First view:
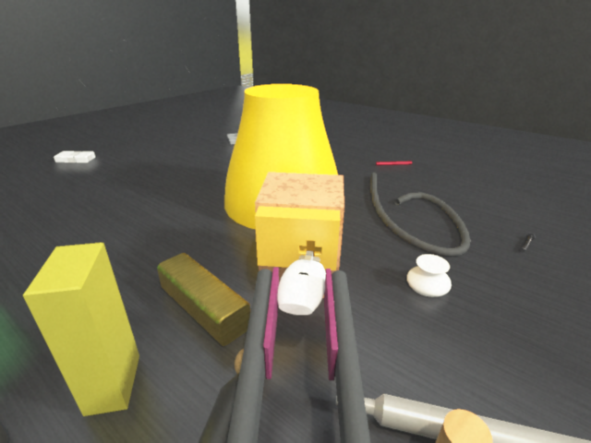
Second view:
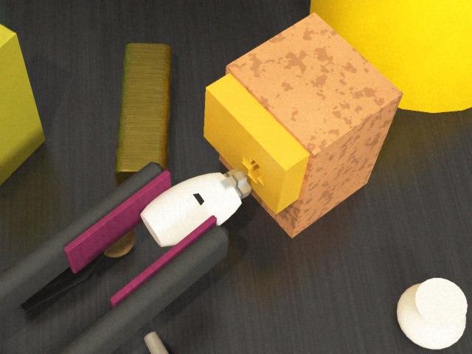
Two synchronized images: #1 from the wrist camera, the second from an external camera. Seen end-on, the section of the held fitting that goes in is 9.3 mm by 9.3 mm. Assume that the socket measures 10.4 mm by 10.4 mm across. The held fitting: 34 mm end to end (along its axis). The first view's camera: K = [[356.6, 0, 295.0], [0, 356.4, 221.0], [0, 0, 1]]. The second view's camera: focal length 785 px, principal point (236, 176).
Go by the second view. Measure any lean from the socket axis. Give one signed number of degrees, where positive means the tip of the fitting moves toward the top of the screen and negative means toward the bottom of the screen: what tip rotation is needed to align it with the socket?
5.7
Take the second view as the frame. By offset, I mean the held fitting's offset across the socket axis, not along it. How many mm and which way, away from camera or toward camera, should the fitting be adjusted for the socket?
1.5 mm toward the camera.
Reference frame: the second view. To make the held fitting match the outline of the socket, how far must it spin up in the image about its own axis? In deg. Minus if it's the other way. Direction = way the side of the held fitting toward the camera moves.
0.0
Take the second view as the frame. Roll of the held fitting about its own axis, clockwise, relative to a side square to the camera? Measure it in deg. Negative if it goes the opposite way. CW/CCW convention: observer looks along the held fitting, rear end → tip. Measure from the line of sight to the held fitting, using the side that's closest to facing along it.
-24.3
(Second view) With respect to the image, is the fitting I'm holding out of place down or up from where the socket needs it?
down
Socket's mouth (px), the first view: (310, 250)
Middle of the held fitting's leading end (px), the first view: (310, 258)
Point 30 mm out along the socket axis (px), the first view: (305, 293)
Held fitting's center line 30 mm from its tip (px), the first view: (297, 301)
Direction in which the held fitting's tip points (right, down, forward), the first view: [0.20, -0.47, 0.86]
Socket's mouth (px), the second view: (253, 170)
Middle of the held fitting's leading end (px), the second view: (244, 180)
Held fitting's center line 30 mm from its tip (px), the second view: (162, 224)
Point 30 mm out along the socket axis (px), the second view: (178, 222)
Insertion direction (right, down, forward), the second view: [0.77, -0.52, 0.36]
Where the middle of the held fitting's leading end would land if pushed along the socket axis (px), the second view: (253, 173)
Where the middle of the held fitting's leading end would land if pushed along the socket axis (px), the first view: (310, 253)
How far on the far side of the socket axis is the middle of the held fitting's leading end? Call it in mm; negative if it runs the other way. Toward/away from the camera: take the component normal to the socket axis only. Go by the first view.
1.7
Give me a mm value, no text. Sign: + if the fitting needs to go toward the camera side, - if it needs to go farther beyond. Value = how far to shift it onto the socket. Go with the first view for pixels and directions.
1.7
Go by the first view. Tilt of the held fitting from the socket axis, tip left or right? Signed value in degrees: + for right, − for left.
5.7
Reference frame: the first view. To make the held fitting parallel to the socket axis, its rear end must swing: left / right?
Right
